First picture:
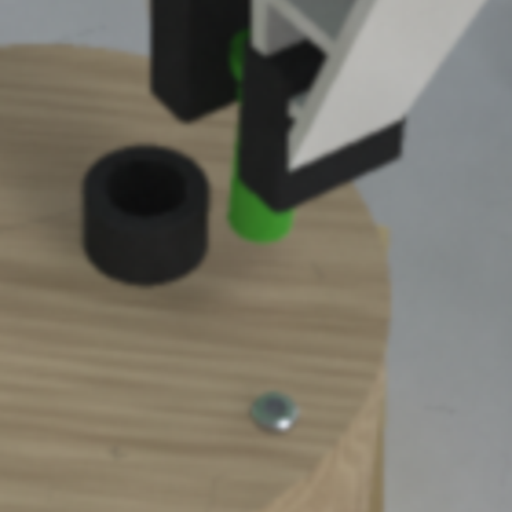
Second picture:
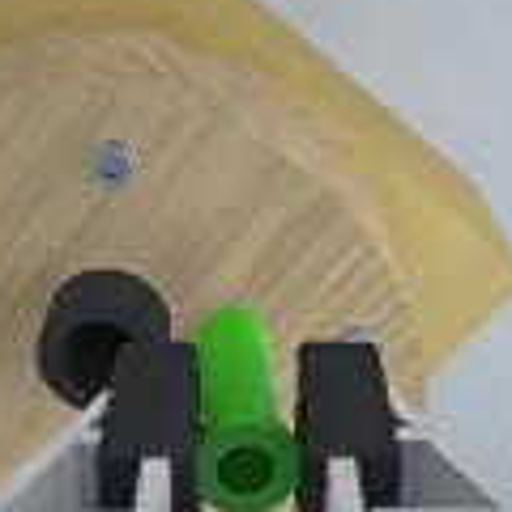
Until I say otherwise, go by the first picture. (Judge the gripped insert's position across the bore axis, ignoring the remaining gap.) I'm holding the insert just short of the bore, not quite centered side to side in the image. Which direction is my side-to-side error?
Rightward.
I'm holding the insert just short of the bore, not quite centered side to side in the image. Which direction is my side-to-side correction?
Leftward.
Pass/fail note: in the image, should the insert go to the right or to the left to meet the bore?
To the left
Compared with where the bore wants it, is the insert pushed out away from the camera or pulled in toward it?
Pulled in
